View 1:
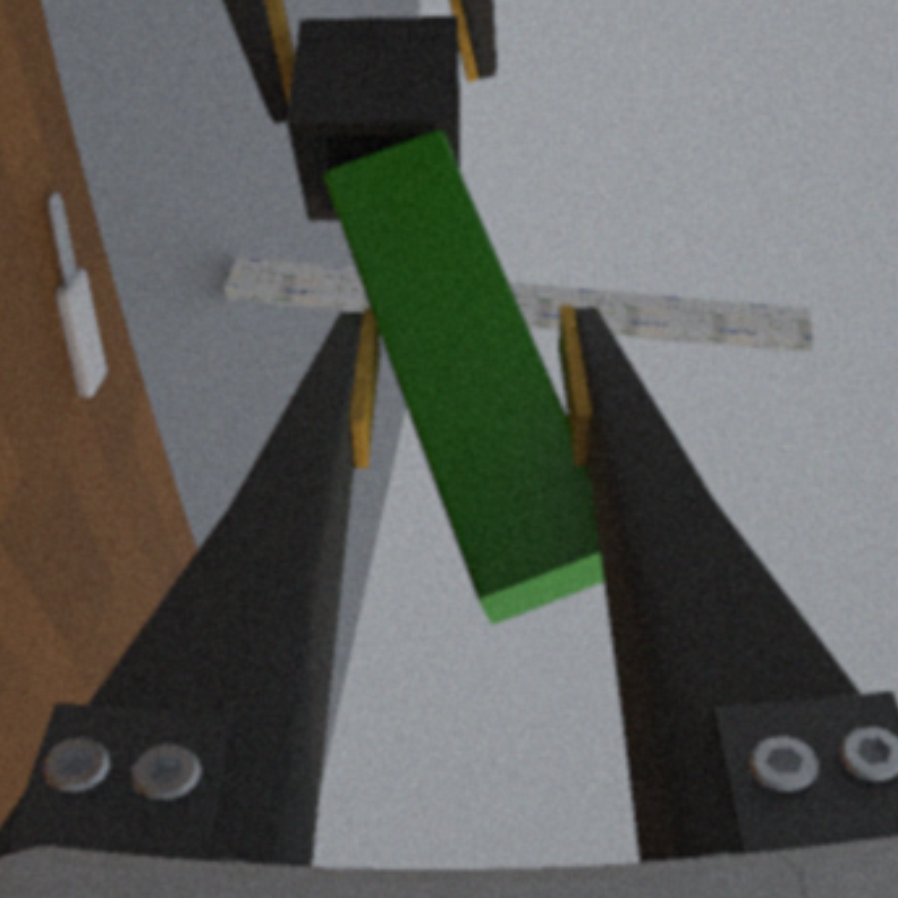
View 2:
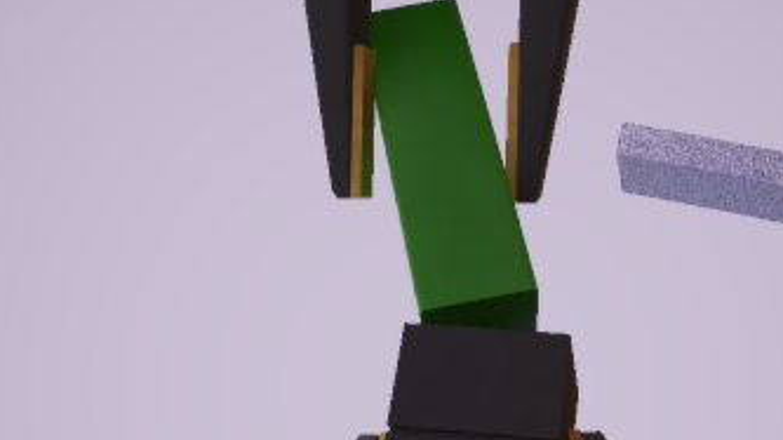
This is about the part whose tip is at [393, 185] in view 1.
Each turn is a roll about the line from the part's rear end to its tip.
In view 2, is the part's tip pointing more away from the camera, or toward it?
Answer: toward
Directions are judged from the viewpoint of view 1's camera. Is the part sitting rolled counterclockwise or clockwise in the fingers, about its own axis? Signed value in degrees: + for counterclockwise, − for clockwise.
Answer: 6
